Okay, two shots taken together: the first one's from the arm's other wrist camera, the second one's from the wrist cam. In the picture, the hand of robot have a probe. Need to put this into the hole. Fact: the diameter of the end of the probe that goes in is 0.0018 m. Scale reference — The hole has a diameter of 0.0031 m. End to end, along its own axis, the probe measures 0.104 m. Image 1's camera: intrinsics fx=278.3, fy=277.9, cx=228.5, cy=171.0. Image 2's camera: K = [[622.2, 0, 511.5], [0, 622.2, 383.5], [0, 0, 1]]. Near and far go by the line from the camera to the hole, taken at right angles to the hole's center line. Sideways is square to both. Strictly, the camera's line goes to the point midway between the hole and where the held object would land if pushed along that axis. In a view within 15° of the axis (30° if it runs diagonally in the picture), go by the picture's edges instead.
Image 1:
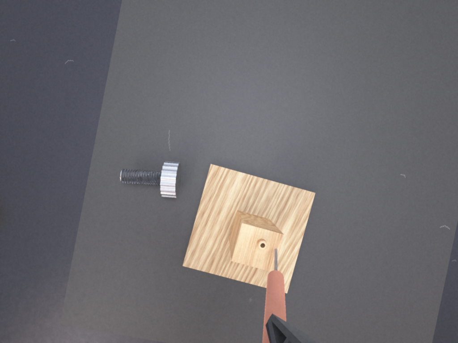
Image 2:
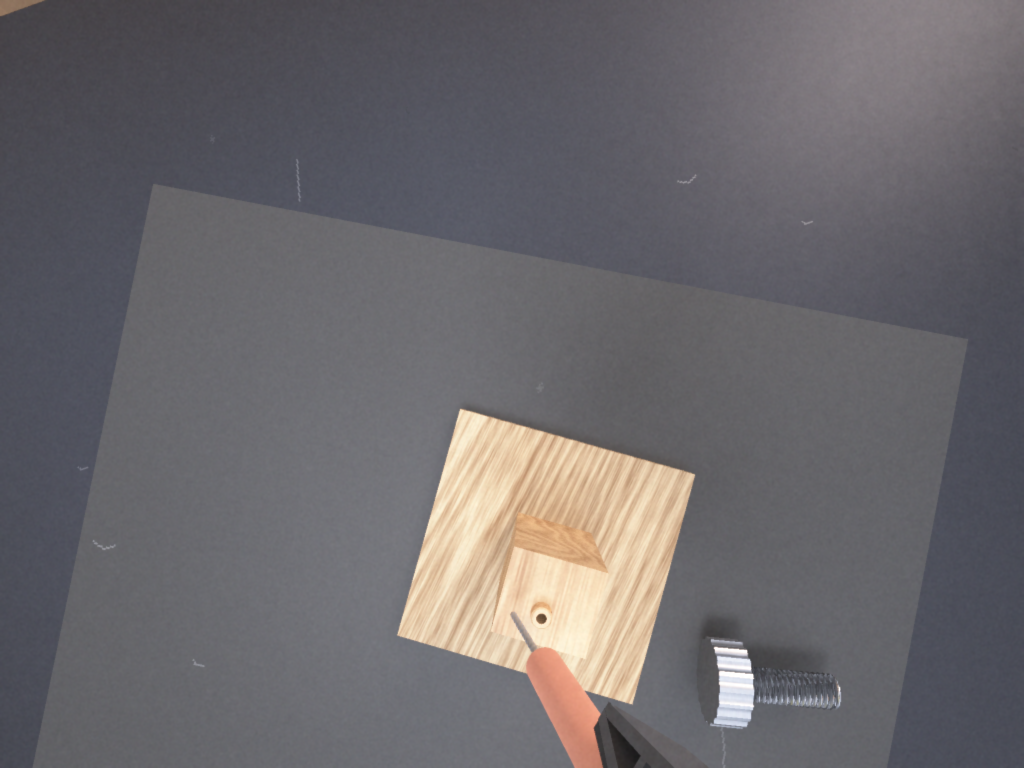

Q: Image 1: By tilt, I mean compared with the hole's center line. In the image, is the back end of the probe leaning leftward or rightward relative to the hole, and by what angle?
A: Leftward, 11.7°
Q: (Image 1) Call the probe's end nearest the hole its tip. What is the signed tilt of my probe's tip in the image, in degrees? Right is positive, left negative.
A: 11.7°
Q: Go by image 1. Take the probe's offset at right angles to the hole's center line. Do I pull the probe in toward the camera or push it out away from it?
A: Pull it in toward the camera, 6 mm.
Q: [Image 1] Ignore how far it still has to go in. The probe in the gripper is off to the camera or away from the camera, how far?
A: Away from the camera, 6 mm.
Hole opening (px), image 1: (262, 245)
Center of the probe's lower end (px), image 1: (276, 248)
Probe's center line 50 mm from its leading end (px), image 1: (275, 286)
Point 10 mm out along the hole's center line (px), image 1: (265, 250)
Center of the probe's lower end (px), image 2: (511, 611)
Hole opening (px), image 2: (541, 618)
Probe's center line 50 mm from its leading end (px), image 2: (553, 682)
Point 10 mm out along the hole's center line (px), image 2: (542, 632)
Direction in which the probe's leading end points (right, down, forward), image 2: [-0.17, 0.08, 0.98]
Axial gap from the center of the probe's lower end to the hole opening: 0 mm
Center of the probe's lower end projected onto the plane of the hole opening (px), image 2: (511, 611)
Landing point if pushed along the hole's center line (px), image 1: (275, 248)
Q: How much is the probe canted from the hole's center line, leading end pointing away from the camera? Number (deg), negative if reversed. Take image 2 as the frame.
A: +3.6
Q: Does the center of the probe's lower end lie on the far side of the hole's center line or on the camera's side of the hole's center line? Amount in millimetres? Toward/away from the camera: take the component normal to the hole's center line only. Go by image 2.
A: Camera's side, 2 mm
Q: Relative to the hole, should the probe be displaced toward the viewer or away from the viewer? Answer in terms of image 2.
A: Away from the viewer
